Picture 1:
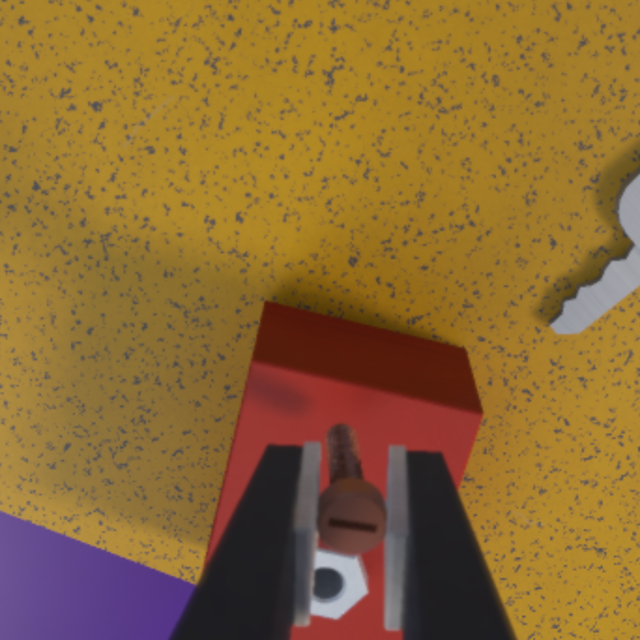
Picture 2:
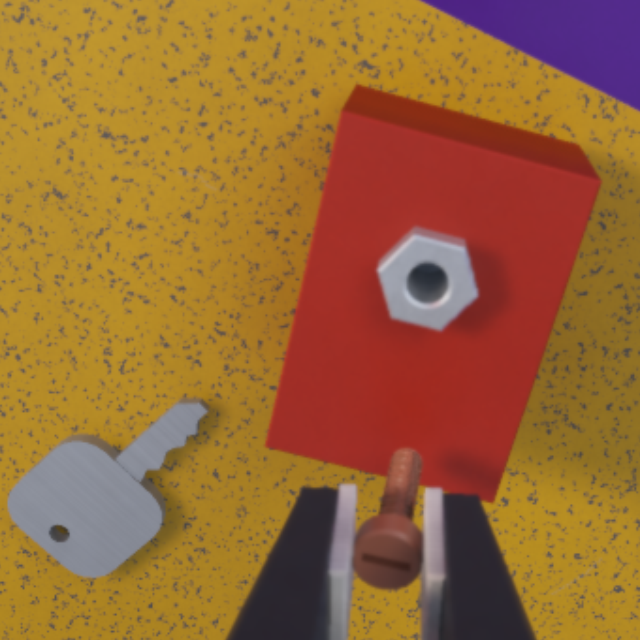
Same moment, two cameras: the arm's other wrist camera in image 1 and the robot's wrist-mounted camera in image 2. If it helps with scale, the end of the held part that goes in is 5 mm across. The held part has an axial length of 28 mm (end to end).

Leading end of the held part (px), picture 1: [340, 437]
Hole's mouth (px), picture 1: [325, 585]
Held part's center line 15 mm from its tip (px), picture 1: [346, 480]
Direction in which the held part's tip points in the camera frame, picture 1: [-0.07, -0.37, 0.93]
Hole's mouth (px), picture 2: [427, 284]
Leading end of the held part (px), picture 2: [406, 461]
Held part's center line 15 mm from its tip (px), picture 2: [396, 511]
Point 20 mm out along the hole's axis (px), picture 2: [425, 331]
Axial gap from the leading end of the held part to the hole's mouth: 1 mm
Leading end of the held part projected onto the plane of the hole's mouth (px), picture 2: [407, 458]
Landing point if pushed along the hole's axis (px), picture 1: [340, 433]
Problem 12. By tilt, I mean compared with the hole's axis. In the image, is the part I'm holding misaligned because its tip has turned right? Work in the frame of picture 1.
No
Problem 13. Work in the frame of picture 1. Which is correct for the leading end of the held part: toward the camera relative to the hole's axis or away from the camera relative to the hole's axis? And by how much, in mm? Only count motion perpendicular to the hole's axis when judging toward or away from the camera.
Toward, 28 mm
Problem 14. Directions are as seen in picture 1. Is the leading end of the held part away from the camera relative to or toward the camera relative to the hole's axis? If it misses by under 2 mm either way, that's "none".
Toward
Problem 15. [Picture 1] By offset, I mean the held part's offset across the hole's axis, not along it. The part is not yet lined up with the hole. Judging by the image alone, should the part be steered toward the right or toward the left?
Toward the left
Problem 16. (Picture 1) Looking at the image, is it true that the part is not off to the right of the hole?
No
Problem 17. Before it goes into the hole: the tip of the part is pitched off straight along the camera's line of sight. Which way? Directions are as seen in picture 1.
Away from the lens
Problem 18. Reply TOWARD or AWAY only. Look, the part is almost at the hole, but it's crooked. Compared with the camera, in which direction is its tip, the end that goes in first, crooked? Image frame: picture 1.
AWAY
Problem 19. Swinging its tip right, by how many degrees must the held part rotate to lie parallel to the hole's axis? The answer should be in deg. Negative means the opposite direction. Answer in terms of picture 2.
-4
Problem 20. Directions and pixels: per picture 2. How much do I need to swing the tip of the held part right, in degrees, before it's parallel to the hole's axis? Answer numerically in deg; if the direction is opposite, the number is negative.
-4
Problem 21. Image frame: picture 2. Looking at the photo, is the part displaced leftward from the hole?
Yes
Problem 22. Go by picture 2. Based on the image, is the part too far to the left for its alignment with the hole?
Yes
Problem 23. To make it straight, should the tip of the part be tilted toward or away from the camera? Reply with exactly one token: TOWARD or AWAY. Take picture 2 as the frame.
AWAY
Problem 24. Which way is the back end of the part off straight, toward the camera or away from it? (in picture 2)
Away from the camera, by 2°.
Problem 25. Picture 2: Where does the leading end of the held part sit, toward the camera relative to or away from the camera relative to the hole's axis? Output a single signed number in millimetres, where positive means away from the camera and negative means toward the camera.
+28
